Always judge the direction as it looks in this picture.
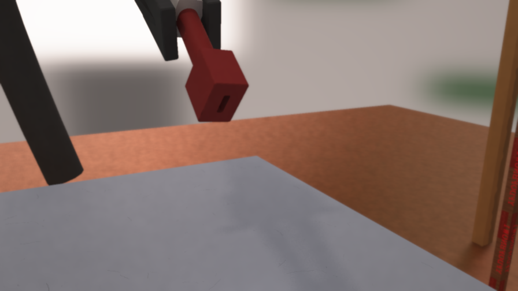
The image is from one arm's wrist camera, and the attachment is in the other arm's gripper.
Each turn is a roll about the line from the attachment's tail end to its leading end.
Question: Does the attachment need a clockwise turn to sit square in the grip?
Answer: No
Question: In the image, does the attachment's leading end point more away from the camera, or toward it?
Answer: Toward
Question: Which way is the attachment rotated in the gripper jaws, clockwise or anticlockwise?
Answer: Clockwise
